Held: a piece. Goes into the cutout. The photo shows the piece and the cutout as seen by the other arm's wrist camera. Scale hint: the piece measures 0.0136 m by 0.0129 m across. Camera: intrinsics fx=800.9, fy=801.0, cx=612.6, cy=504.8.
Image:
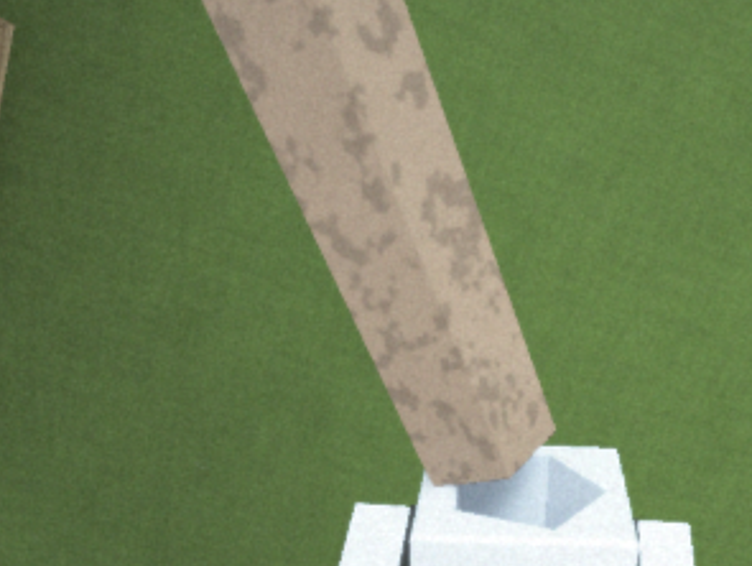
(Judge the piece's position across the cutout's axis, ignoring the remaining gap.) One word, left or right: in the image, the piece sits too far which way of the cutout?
left
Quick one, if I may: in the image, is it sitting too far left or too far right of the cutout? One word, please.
left
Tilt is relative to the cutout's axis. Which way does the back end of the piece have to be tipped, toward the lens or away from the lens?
Away from the lens
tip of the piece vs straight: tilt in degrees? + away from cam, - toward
+2.7°
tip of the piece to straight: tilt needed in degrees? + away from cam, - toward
-2.7°
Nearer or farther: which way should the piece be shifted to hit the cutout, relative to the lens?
Nearer
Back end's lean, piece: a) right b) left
b
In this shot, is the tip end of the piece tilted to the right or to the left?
It's tilted to the right.
